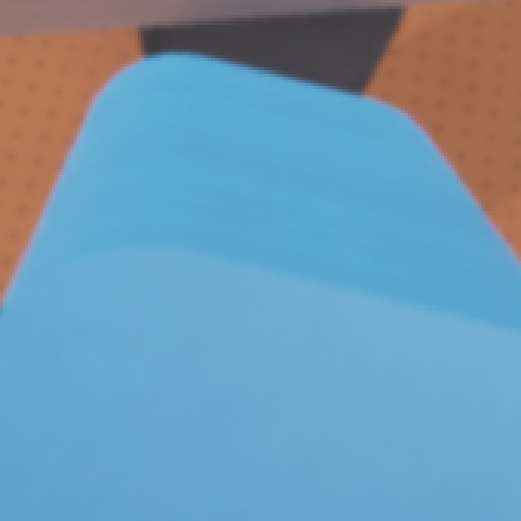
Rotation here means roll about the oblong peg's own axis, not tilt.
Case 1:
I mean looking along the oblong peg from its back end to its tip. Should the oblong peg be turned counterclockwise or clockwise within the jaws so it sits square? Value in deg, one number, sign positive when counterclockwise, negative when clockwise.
+16
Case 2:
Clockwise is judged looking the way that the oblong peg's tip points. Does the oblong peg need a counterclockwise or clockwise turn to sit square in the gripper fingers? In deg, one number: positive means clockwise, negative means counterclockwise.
-16
